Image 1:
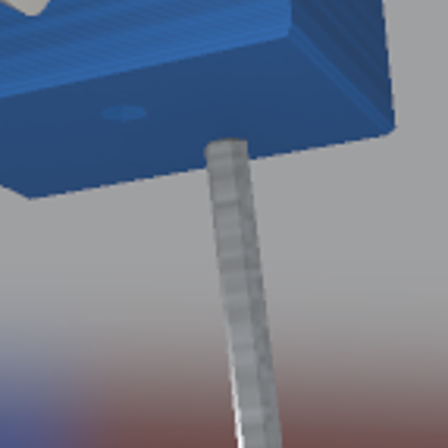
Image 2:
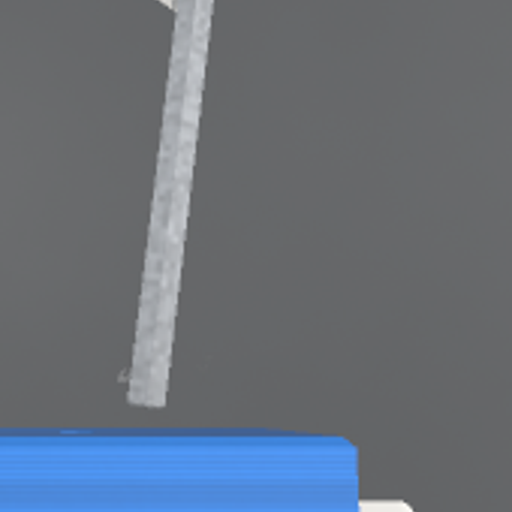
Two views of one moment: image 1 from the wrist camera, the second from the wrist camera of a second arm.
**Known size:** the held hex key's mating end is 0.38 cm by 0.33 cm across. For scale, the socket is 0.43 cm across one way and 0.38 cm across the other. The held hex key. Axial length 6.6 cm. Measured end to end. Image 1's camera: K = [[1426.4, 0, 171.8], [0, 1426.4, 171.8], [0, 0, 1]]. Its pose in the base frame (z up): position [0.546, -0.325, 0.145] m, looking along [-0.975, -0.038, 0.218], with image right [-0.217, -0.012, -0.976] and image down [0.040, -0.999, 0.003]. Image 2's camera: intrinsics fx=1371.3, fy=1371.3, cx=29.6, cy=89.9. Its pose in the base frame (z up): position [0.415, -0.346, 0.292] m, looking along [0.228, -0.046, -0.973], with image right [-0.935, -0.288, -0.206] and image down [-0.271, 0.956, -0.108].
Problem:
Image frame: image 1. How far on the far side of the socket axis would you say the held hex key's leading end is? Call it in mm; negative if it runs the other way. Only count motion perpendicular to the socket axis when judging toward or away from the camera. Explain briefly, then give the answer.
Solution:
Image 1: tip at (225, 142), socket at (124, 112)
Image 2: tip at (145, 407), socket at (77, 431)
Let g be the gap along the axis, d the offset away from image 1's camera, and s the offset to the right in image 1
s ≈ 8.4 mm
In image 1 it looks 2.9 mm out along the axis: 0.94 g + 0.34 d - 0.01 s = 2.9
In image 2 it looks 6.1 mm across the axis (right is positive): 0.93 d + 0.36 s = 6.1
Solving: g = 2.0 mm, d = 3.3 mm
=> 3.3
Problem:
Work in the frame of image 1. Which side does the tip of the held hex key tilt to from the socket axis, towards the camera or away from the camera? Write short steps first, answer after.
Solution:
If it were straight, the held hex key would be seen about 72° from end-on
It's seen about 79° from end-on
Its rear end leans 79 - 72 = 7° away from the camera, so its tip points towards the camera
=> Towards
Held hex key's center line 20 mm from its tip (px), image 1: (252, 375)
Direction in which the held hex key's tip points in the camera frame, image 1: [-0.11, -0.98, 0.17]
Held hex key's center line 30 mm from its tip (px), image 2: (184, 86)
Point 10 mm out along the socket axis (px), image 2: (76, 312)
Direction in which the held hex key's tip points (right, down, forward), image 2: [-0.14, 0.97, -0.22]
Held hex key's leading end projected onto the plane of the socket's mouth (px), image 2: (145, 429)
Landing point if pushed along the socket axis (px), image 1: (223, 120)
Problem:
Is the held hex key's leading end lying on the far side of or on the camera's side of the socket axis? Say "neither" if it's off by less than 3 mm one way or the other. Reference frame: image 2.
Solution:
Far side
